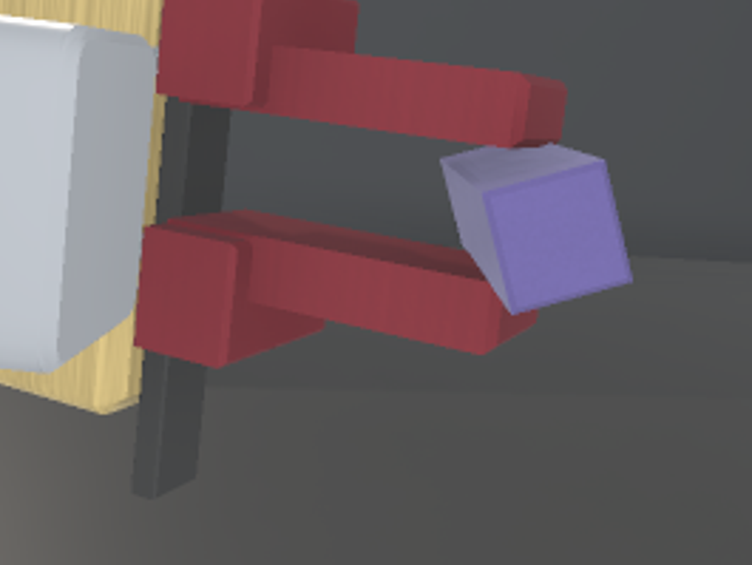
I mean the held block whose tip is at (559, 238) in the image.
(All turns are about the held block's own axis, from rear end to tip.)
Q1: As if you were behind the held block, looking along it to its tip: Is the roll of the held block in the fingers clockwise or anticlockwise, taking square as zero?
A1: Clockwise
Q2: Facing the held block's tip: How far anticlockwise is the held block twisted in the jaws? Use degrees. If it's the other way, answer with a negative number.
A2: 21
